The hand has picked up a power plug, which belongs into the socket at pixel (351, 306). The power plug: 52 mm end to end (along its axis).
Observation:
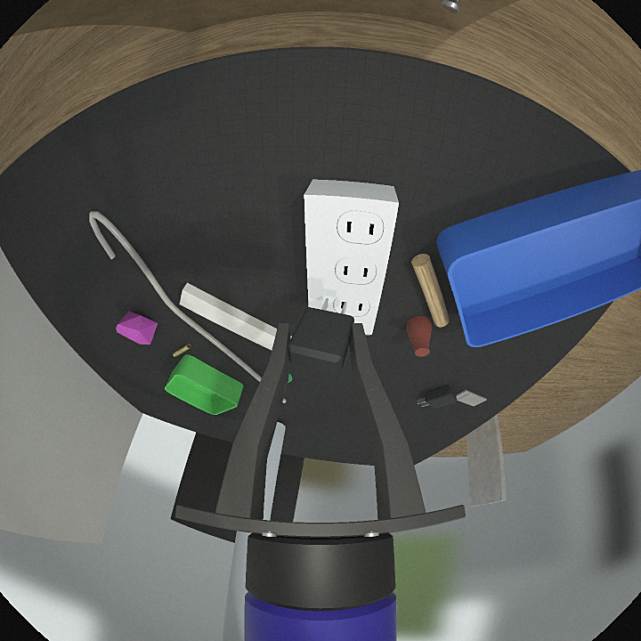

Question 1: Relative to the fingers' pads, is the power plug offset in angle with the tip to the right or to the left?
Right
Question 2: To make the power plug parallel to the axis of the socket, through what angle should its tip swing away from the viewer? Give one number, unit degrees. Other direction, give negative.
-4.6
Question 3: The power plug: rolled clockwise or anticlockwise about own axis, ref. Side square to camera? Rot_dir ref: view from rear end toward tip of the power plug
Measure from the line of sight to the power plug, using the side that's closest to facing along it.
Anticlockwise
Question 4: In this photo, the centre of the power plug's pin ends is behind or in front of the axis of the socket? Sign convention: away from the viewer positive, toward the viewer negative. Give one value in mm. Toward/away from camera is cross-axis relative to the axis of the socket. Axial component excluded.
-10
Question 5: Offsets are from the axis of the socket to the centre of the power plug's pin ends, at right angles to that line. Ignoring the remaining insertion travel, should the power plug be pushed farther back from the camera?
Yes.
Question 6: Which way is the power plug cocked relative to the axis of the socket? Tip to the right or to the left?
Right
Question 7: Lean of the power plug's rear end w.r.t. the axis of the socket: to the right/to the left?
Left
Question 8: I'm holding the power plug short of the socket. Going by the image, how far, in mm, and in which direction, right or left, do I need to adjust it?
11 mm, right
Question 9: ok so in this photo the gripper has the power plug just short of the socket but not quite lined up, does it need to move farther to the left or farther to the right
farther to the right
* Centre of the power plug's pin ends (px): [336, 303]
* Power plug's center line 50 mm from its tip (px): [313, 360]
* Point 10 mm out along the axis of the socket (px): [350, 316]
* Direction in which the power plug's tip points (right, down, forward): [0.28, -0.66, 0.69]
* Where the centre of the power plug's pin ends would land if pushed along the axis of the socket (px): [337, 294]
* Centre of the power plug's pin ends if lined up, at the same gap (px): [350, 315]
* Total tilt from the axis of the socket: 9.7 degrees
